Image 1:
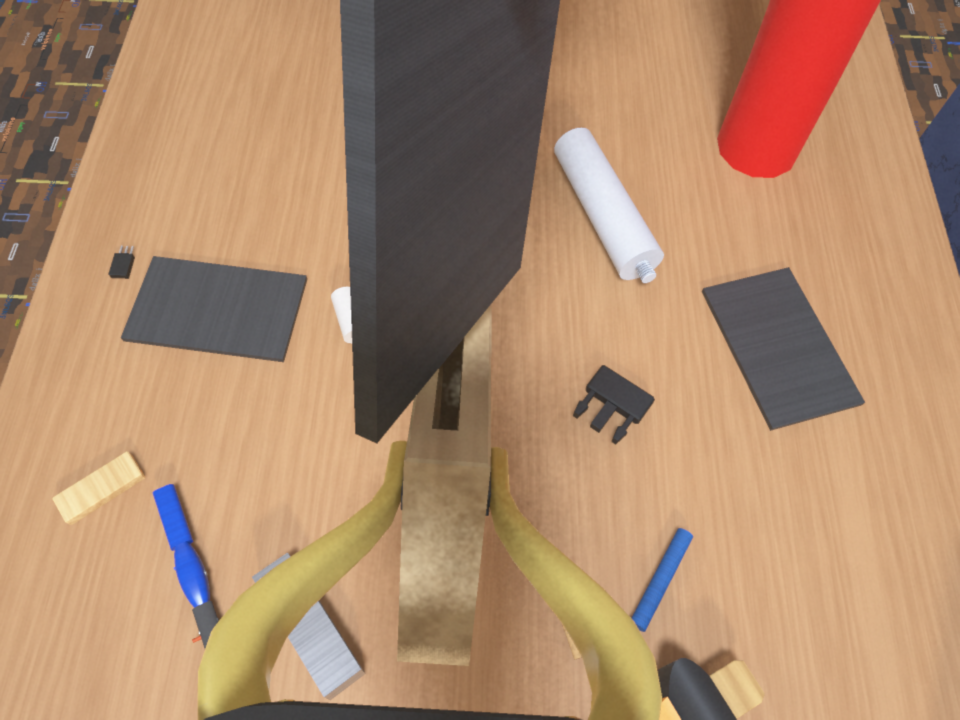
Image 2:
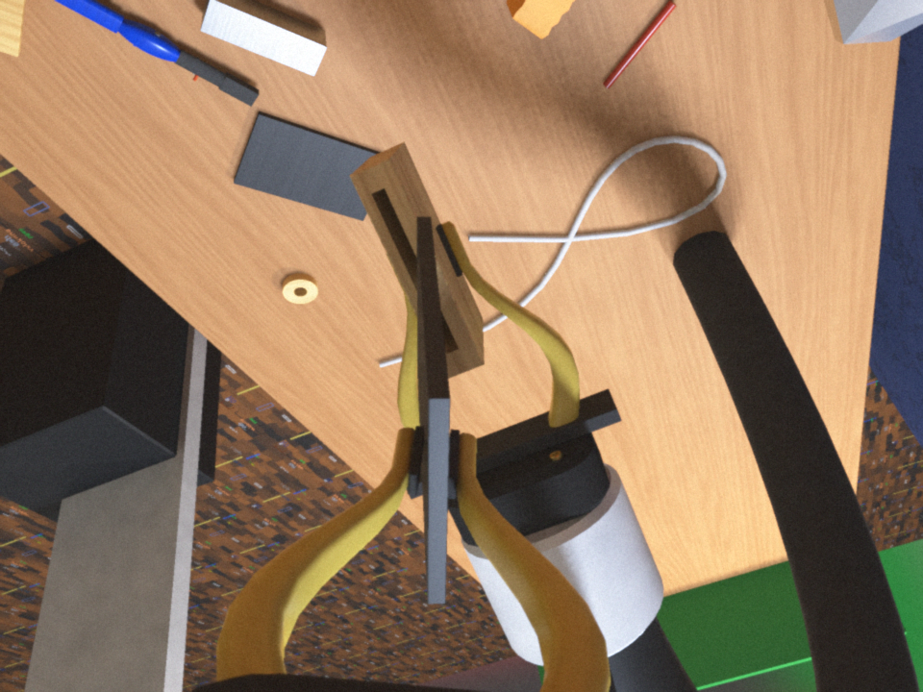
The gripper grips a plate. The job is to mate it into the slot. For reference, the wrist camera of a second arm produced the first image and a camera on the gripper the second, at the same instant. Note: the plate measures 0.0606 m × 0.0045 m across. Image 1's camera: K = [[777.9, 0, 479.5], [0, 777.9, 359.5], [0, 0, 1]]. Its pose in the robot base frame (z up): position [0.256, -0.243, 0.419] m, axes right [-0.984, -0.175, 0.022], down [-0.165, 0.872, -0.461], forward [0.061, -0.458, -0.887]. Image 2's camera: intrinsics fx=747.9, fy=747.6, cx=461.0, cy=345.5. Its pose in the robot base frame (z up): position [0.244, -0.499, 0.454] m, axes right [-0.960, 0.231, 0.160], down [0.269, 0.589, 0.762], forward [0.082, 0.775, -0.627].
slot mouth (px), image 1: (452, 344)
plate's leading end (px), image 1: (448, 340)
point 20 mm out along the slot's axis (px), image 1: (458, 257)
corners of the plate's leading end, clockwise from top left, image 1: (502, 262), (520, 268), (377, 444), (355, 434)
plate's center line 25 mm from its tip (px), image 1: (456, 235)
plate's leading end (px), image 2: (423, 301)
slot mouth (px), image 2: (416, 274)
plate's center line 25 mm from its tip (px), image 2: (426, 339)
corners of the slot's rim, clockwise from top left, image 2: (371, 193), (384, 188), (458, 349), (446, 354)
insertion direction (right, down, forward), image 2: [0.02, -0.35, 0.94]
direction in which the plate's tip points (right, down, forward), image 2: [-0.07, -0.51, 0.86]
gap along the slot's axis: 6 mm
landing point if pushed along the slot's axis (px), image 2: (424, 297)
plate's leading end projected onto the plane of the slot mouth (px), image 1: (447, 364)
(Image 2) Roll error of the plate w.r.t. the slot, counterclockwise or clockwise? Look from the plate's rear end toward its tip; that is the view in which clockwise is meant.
clockwise
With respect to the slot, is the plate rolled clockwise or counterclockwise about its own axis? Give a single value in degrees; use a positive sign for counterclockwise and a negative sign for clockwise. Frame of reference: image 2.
-24.6
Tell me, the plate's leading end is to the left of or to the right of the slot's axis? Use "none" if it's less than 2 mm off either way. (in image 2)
right
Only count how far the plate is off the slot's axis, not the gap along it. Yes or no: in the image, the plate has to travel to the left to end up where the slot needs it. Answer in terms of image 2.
Yes
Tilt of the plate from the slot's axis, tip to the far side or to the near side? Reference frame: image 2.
near side
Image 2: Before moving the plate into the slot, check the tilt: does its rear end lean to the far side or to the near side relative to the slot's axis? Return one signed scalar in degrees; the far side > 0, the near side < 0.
8.7
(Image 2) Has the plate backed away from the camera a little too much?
Yes
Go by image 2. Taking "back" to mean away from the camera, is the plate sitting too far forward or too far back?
too far back
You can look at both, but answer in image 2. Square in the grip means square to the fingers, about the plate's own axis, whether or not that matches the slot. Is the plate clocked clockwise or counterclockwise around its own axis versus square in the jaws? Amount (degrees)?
3.9° counterclockwise
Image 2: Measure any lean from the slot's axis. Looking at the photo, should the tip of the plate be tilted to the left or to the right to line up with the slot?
To the right.
